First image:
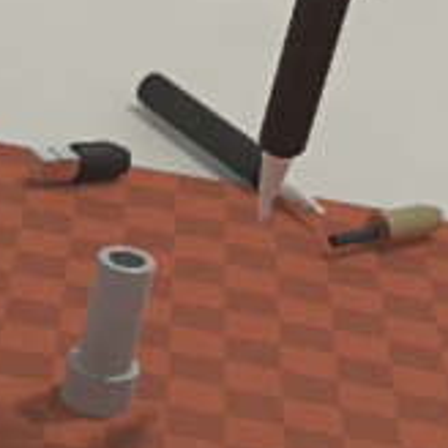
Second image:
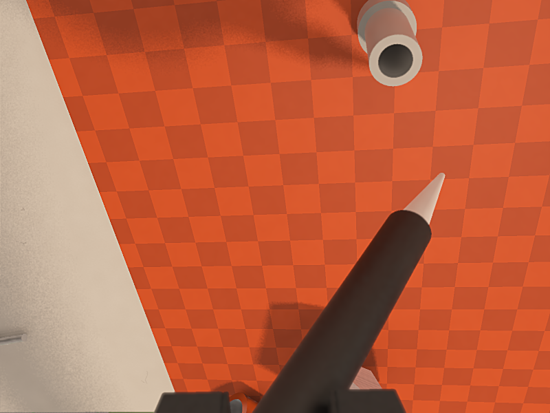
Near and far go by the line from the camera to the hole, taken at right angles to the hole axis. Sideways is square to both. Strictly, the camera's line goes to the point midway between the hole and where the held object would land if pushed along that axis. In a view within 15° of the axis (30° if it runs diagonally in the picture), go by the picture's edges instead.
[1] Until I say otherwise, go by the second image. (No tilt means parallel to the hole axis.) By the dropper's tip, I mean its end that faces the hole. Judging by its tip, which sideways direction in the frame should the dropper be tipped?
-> Left

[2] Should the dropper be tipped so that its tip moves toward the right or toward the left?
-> Its tip should move toward the left.

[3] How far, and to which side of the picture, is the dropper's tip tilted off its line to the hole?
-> 23° to the right

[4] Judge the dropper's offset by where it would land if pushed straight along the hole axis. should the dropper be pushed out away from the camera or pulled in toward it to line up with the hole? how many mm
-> pulled in toward the camera, 30.7 mm

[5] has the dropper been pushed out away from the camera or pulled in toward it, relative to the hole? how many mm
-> pushed out away from the camera, 30.7 mm

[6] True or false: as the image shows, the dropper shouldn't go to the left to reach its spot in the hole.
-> False
